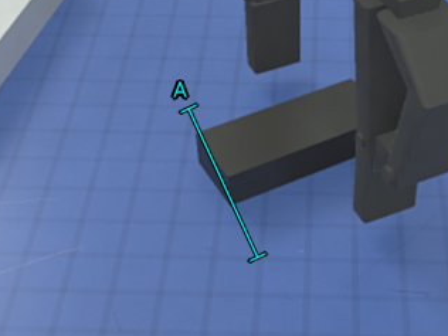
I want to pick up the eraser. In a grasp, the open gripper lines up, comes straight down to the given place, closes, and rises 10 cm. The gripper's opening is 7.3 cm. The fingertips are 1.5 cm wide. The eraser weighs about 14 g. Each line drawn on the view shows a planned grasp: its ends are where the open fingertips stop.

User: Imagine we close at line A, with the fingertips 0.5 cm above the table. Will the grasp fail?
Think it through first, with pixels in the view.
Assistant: Open fingertips: (188, 108) and (257, 257)
Way in: clear.
The fingers overlap it by 0.8 cm from their tips.
Width at the pads: 2.5 cm
Once gripped, the pads press on it about 5° from head-on.
Weight: about 14 g
Center of mass: (293, 139), 2.6 cm horizontally from the middle of where it's gripped
The pads can hold that.
Answer: No.
